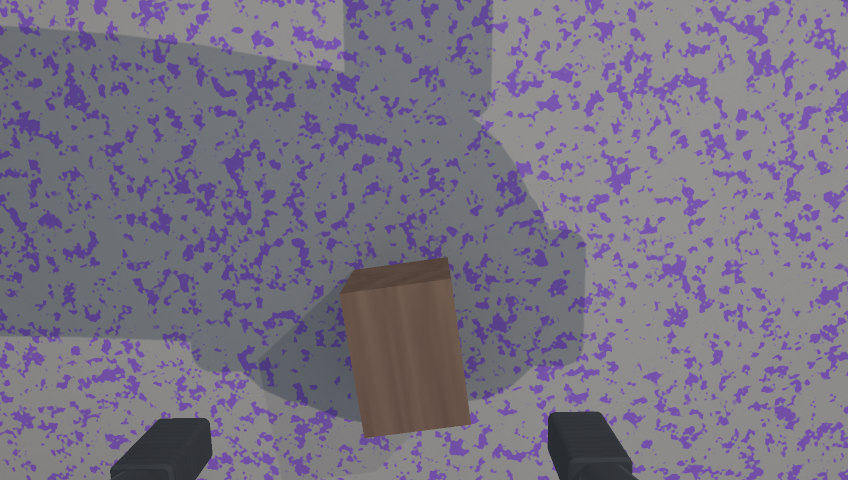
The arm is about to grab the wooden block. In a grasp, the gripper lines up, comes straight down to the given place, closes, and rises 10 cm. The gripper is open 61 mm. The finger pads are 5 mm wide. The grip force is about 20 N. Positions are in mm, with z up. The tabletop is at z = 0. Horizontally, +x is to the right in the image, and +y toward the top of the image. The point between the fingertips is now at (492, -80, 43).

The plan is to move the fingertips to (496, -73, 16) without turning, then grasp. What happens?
It's held firmly, and lifts cleanly.

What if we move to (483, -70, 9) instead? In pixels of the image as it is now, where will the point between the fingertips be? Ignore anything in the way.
(356, 323)

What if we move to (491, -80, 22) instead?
(386, 386)
